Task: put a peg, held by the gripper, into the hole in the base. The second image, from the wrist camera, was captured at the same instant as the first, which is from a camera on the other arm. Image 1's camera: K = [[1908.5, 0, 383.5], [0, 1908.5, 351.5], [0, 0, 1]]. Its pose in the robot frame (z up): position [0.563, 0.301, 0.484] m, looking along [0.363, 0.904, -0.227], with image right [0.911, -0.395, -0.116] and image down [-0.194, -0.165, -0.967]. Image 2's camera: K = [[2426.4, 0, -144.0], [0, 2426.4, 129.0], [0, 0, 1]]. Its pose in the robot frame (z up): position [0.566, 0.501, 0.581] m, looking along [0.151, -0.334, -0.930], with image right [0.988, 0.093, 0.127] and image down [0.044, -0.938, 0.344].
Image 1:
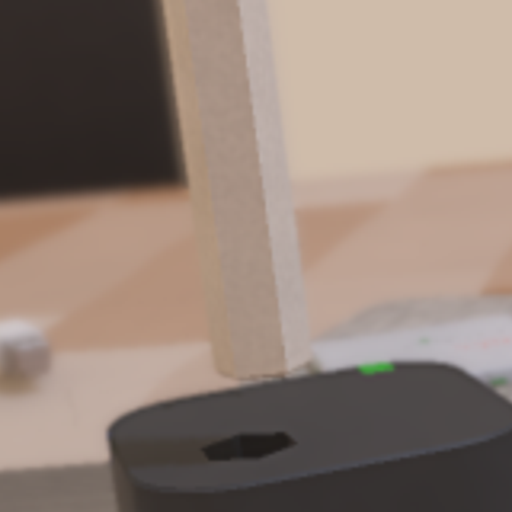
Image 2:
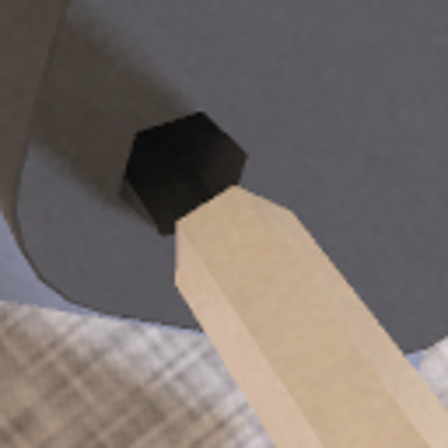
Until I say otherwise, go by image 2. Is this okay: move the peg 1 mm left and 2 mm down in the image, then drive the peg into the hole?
No. That move goes the wrong way. Turn the peg 16° clockwise, as seen from its tail end. Shift the peg 1 mm left and 2 mm up in the image. Then slide it straight in.
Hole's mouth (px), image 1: [248, 446]
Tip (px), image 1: [264, 370]
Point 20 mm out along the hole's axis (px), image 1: [216, 212]
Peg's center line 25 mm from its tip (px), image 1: [223, 67]
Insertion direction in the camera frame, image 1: [0.12, 0.97, 0.23]
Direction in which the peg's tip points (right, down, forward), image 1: [0.12, 0.97, 0.23]
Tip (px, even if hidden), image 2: [231, 245]
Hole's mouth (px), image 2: [182, 174]
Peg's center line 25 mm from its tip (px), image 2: [362, 433]
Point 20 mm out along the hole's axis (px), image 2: [273, 304]
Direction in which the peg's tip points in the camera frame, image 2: [-0.13, -0.34, 0.93]
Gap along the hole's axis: 7 mm
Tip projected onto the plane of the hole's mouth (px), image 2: [203, 204]
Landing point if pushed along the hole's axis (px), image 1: [274, 447]
